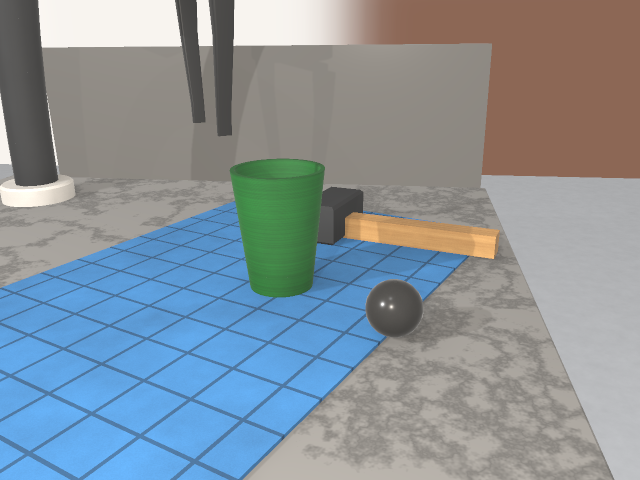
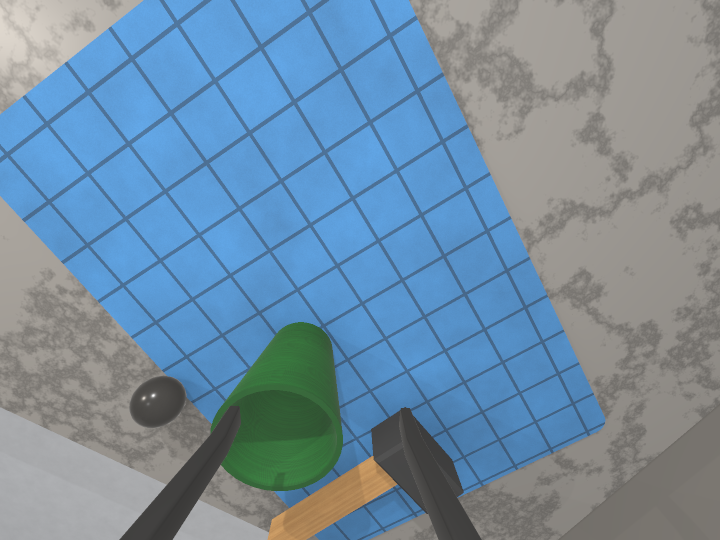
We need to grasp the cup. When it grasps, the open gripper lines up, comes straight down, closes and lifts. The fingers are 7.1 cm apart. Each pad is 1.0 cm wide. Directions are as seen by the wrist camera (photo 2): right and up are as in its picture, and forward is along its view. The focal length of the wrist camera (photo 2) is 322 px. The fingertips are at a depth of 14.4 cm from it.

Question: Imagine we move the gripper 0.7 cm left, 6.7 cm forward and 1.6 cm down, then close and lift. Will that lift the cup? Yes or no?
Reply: Yes

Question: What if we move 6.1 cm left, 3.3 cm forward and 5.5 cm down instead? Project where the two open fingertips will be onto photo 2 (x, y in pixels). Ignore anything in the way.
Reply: (150, 489) and (281, 489)

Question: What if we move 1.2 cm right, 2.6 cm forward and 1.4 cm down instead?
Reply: (281, 420) and (416, 421)
